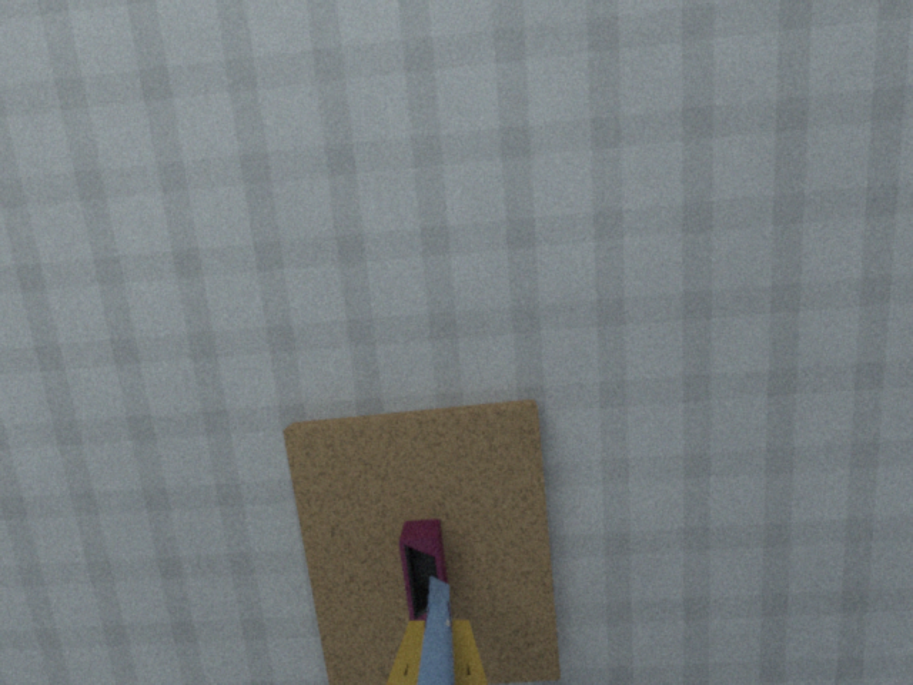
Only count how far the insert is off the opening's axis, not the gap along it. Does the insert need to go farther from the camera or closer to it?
Farther from the camera, by 1 mm.

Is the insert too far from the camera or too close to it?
Too close to the camera, by 1 mm.

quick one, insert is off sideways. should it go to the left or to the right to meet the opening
to the left

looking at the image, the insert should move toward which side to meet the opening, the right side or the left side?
the left side

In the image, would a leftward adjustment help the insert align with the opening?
Yes

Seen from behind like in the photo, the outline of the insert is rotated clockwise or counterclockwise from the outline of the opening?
clockwise

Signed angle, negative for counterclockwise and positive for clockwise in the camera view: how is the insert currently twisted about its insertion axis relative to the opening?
6°

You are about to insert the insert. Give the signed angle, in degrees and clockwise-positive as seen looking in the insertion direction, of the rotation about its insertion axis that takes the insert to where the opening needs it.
-6°

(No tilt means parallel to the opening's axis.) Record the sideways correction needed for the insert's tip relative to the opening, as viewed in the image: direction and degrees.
Right, 3°
